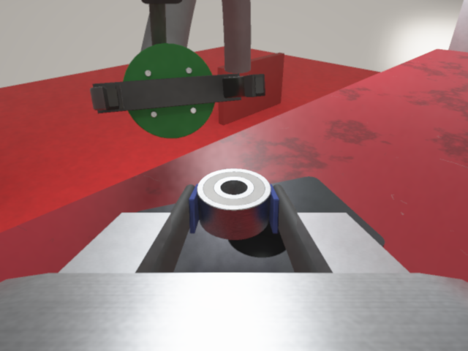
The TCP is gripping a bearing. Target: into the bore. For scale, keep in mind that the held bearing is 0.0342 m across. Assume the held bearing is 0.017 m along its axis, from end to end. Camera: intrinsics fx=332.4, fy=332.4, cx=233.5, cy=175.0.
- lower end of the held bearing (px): [234, 216]
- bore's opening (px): [259, 233]
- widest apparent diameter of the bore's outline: 63 px
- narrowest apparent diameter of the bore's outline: 42 px
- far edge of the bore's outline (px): [259, 214]
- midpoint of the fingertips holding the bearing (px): [233, 198]
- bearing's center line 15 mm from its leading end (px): [234, 190]
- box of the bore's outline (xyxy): [228, 214, 291, 256]
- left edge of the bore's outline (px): [228, 232]
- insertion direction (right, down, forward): [0.00, 0.85, 0.52]
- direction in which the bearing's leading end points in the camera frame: [0.00, 0.85, 0.52]
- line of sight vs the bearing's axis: 52 deg
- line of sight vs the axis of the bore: 49 deg
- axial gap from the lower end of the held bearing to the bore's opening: 21.7 mm
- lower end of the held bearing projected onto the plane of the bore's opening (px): [234, 248]
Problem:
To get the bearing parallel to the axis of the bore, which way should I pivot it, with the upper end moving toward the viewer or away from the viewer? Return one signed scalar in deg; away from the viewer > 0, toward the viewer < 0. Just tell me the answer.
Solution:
0
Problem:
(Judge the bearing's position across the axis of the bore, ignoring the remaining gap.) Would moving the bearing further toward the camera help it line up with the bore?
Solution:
No
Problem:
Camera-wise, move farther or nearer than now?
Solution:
Farther
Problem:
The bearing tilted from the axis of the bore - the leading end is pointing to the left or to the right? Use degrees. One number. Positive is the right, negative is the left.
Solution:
0
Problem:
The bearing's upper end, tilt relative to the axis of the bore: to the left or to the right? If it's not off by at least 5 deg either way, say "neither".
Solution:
neither
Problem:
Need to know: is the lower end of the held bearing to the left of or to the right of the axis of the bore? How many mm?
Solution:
left, 13.6 mm
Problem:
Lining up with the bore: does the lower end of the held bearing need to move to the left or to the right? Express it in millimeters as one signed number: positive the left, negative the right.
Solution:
-13.6
